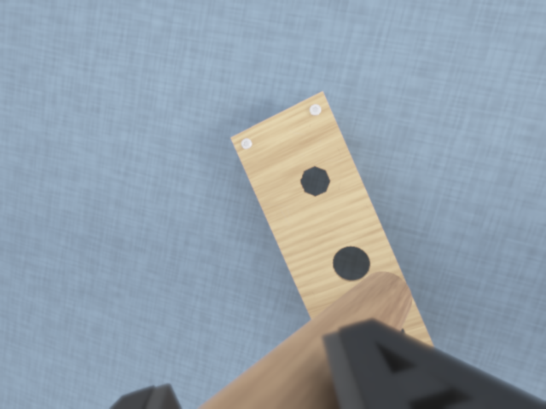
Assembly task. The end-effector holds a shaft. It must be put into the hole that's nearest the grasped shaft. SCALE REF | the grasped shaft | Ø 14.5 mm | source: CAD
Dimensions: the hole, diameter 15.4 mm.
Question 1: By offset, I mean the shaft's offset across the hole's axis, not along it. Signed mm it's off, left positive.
-9.4 mm
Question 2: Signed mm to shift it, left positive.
9.4 mm
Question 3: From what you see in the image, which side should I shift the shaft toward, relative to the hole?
The left
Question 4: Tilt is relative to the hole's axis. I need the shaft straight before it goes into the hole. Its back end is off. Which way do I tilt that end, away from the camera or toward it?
Away from the camera.
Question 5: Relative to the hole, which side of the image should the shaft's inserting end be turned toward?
Left
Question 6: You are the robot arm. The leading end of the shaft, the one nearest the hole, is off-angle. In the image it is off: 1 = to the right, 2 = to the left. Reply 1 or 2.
1
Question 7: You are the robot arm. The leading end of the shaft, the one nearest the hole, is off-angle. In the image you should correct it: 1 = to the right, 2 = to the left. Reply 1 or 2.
2
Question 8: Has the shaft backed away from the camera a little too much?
No
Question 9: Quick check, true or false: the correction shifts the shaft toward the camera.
False
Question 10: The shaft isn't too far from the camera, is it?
No, it isn't.
